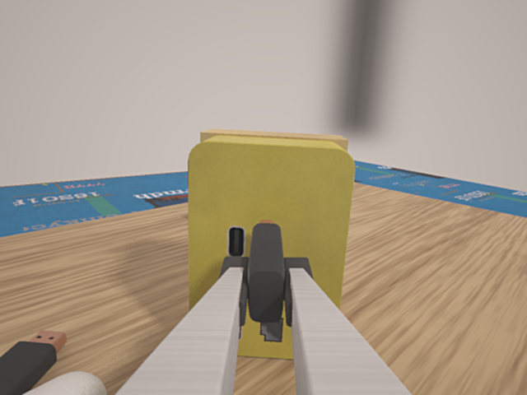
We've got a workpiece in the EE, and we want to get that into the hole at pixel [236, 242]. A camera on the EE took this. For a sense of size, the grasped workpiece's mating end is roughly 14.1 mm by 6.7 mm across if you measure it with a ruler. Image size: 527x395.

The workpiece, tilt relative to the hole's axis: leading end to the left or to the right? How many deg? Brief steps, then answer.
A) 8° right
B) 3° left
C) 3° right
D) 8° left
Leading end at (266, 234)
50 mm back along its center line: (265, 296)
If it were straight, that would be at (259, 292)
The difference has a component of 7.6 px to the right
At about 3.3 px/mm, that's 7.6 / 3.3 = 2.3 mm
Its tail end leans asin(2.3 / 50) = 3° that way, so its leading end points to the left
Answer: B

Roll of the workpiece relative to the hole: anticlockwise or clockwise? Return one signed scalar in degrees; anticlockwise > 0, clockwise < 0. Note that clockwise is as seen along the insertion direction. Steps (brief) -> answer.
Across its leading end, its midline runs from (259, 234) to (274, 234)
Matched to the hole, that would run from (259, 234) to (274, 235)
So it's rolled about 2° anticlockwise
Answer: 2

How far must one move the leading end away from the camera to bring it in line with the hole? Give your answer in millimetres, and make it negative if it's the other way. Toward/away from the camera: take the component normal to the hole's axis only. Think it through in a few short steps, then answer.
Leading end at (266, 234), hole at (236, 242)
Gap along the axis ≈ 7.2 mm
Pushed straight in, it lands at (267, 229)
Its miss has a component of 19.8 px nearer to the camera
Scale that way ≈ 2.04 px/mm
Offset = 19.8 / 2.04 = 9.7 mm
Answer: 9.7

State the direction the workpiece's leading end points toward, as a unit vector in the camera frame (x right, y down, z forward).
[0.00, -0.28, 0.96]

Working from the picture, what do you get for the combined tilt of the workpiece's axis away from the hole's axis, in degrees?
3

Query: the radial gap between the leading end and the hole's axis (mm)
15.8
